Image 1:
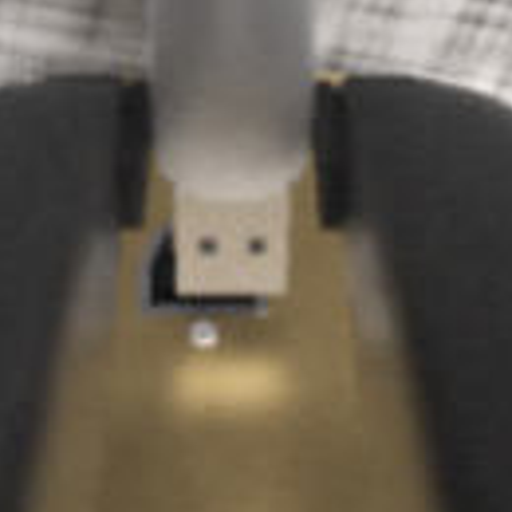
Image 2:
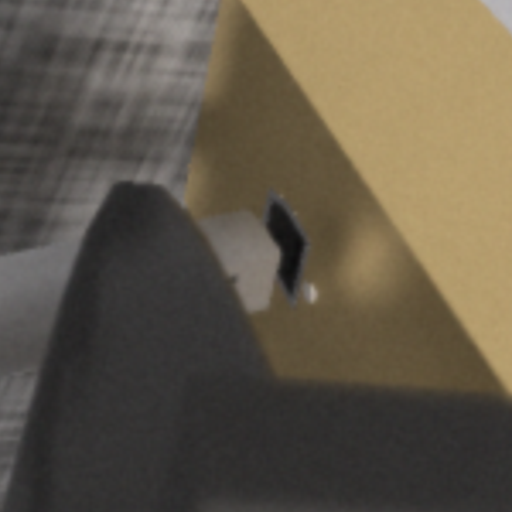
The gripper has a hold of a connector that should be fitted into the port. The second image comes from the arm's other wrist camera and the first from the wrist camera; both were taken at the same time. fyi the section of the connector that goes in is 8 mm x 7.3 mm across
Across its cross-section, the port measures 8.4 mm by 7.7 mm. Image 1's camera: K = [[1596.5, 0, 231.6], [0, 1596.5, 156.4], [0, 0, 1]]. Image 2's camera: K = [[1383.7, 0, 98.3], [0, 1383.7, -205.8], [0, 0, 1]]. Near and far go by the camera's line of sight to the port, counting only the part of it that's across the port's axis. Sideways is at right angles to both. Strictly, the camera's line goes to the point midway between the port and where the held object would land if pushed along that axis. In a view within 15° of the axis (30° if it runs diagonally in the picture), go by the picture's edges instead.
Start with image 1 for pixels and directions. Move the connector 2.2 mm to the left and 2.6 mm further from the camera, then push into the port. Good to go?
Not yet. Tilt the connector's rear end 3° further from the camera, pivoting on its leading end. Then make that move, and push it straight in.
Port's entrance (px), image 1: (202, 268)
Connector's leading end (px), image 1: (231, 256)
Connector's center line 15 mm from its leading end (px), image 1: (232, 120)
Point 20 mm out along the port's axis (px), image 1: (199, 81)
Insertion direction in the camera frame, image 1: [0.00, 0.71, 0.71]
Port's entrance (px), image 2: (282, 243)
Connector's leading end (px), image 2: (259, 253)
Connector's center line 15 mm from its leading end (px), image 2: (127, 285)
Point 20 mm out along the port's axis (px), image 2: (108, 277)
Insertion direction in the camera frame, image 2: [0.94, -0.07, 0.34]
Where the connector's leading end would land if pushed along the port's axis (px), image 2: (297, 246)
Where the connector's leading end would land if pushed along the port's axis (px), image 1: (231, 293)
